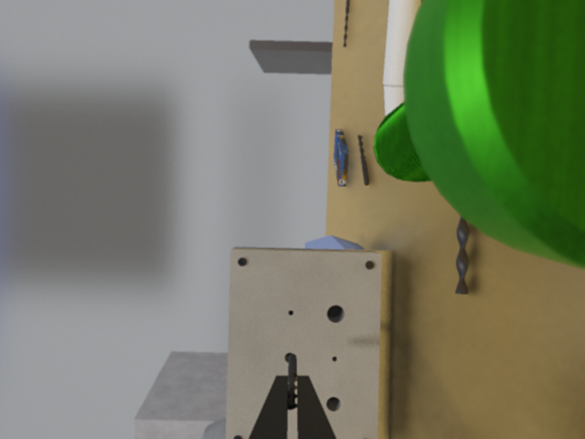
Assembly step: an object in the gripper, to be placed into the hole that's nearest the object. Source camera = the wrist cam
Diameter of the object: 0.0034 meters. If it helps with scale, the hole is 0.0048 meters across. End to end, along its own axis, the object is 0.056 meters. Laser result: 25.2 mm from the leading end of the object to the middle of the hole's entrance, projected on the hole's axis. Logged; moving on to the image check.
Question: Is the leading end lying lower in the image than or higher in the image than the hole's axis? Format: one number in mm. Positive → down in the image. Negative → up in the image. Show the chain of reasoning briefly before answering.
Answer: Leading end at [292, 357], hole at [289, 357]
Gap along the axis ≈ 25.2 mm
Pushed straight in, it lands at [292, 343]
Its miss has a component of 14.6 px up in the image
Scale that way ≈ 2.2 px/mm
Offset = 14.6 / 2.2 = 6.6 mm
Final answer: -6.6

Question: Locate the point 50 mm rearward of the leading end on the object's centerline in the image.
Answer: [292, 399]

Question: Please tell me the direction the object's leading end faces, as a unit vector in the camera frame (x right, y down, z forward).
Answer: [0.00, 0.01, 1.00]

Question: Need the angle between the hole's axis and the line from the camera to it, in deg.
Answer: 15 deg
